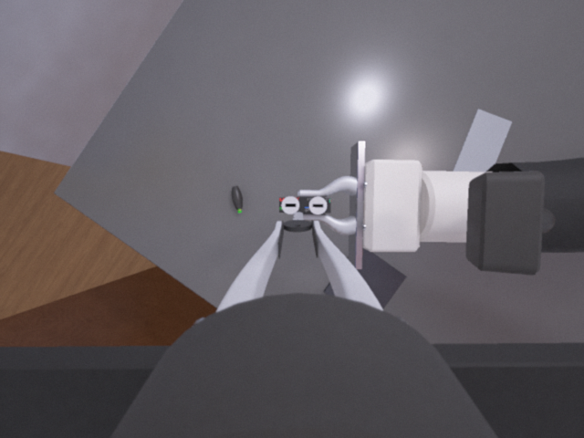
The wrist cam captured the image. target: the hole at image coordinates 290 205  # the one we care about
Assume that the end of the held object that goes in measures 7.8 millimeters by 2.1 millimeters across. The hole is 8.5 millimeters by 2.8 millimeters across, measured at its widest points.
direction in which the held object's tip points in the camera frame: [0.02, -0.26, 0.97]
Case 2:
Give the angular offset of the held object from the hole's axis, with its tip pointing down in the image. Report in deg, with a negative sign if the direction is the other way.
-12
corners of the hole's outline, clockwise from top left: [285, 203], [295, 203], [295, 207], [285, 207]
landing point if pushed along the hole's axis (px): [297, 213]
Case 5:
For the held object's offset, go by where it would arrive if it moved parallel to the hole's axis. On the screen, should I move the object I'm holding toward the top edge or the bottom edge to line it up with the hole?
top
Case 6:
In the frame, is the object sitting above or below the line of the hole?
Below
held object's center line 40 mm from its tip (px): [297, 228]
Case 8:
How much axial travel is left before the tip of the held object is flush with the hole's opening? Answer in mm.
Hard to tell when looking along the axis: about 0 to 9 mm. A side view would settle it.
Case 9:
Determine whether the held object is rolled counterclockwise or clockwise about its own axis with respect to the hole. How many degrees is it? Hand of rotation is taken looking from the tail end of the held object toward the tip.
counterclockwise, 2°
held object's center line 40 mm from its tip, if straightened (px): [297, 215]
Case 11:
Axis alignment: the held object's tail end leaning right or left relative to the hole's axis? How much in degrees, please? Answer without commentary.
0°
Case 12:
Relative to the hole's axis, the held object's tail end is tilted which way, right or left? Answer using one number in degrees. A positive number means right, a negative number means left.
0
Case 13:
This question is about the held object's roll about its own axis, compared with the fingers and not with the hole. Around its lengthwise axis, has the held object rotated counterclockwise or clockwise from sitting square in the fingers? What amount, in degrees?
0°
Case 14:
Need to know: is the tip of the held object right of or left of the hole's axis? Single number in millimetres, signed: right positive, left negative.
5
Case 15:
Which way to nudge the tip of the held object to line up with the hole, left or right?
left
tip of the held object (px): [297, 213]
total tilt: 12°
